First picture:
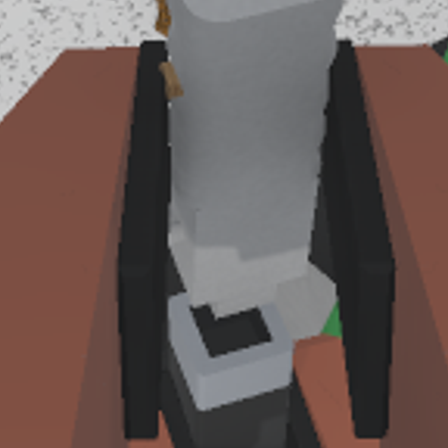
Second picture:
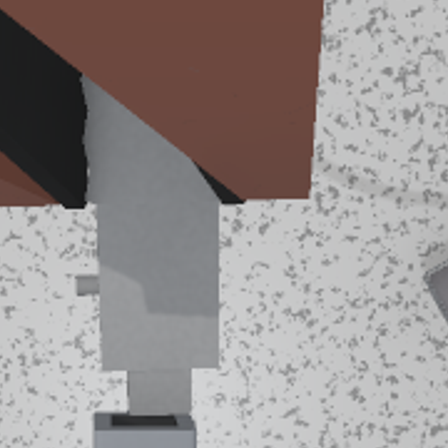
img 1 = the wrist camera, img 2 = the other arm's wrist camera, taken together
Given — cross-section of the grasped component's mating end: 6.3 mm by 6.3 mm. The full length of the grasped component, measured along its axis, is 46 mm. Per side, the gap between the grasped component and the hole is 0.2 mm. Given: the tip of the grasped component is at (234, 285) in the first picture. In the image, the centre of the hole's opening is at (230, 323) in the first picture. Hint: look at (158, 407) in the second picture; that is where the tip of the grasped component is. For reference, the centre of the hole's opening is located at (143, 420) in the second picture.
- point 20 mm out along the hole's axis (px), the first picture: (235, 190)
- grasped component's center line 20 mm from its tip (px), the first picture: (243, 169)
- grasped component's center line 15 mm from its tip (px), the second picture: (156, 260)
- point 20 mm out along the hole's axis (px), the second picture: (143, 215)
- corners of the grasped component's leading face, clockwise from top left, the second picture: (127, 399), (186, 397), (191, 414), (129, 416)
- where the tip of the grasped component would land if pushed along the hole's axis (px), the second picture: (158, 413)
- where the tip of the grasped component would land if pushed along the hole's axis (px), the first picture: (234, 289)
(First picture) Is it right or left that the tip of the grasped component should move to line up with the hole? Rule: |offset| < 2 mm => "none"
none
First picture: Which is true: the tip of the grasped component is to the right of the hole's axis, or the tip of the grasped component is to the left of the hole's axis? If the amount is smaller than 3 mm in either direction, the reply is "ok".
ok
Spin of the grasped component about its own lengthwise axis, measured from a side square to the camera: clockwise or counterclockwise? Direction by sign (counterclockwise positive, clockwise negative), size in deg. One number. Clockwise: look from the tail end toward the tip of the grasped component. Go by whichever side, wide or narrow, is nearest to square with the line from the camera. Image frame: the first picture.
23
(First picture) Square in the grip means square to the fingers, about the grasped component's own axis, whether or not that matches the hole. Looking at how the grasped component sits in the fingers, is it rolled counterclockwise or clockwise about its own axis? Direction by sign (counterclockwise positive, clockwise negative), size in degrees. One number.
19
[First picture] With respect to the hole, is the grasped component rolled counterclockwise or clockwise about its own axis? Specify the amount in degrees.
0°
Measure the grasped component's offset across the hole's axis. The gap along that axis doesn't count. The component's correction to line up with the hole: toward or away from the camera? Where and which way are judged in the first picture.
Toward
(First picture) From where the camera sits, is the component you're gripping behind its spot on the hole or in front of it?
Behind
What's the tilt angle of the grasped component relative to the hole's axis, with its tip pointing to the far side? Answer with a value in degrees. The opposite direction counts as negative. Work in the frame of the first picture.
6
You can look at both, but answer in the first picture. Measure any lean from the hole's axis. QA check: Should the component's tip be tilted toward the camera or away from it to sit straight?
The tip should be tilted 6° toward the camera.
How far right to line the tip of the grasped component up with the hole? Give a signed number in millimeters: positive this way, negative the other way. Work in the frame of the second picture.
-1.6
